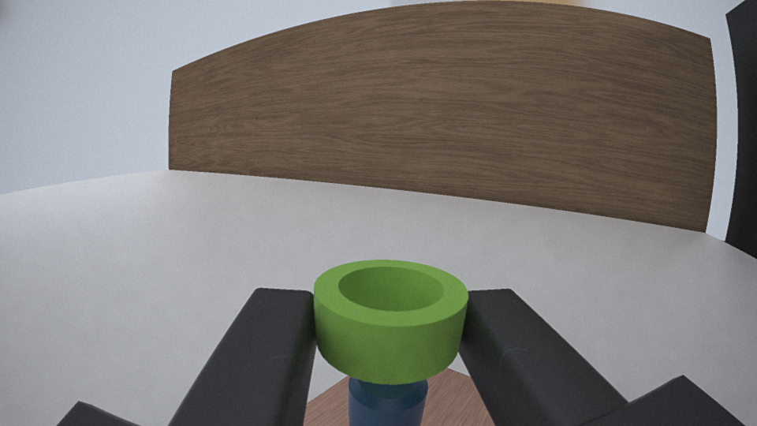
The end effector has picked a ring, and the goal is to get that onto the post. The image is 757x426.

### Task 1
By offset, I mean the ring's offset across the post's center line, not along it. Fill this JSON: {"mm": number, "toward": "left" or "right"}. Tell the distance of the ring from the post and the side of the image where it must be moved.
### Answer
{"mm": 0.9, "toward": "right"}
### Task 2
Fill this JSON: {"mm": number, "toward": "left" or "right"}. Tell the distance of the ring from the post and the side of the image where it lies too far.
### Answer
{"mm": 0.9, "toward": "left"}
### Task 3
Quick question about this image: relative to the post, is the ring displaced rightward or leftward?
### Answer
It's displaced leftward.
